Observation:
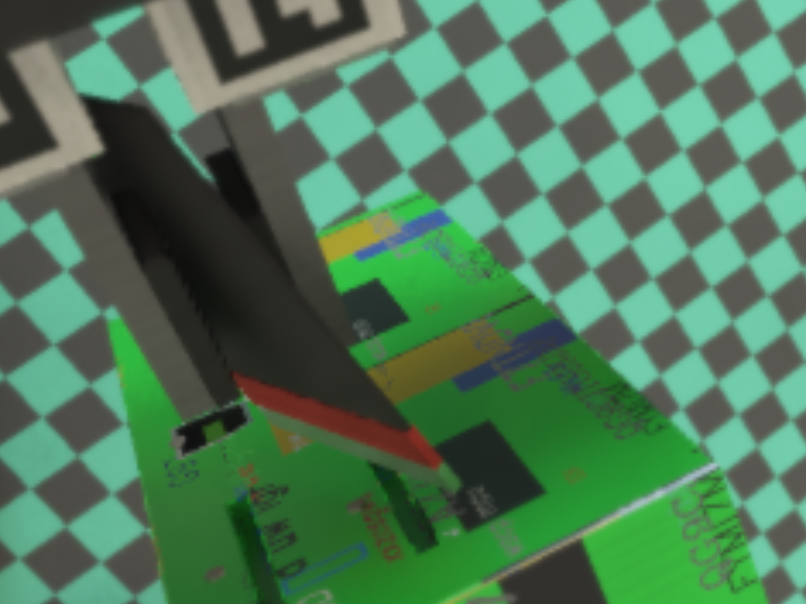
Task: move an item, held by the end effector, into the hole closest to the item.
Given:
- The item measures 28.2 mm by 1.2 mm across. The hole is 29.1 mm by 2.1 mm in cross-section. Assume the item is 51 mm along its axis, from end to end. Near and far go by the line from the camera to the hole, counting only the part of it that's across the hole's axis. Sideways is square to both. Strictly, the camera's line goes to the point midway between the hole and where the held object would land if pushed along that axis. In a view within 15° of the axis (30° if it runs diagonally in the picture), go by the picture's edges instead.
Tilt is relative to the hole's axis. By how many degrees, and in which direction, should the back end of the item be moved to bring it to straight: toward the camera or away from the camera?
17°, away from the camera

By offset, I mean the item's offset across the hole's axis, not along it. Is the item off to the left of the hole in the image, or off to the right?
It's off to the left.

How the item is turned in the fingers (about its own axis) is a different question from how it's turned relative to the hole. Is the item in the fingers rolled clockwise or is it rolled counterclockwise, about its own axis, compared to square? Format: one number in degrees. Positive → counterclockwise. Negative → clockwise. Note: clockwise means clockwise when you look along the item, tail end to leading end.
28

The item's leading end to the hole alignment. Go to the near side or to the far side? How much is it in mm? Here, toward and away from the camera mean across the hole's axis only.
near side, 4 mm

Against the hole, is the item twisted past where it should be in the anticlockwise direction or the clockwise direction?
anticlockwise

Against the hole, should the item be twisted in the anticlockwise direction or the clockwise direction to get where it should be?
clockwise

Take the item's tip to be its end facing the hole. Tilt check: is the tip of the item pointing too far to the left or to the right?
right

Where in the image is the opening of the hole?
(395, 489)

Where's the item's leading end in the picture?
(363, 453)

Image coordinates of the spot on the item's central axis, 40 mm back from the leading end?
(127, 186)

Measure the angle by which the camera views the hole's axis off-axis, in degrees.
64°

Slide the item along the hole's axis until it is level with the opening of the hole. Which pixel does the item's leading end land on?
(375, 478)

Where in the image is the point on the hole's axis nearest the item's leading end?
(383, 463)

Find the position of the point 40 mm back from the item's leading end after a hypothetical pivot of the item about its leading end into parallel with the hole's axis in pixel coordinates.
(198, 98)
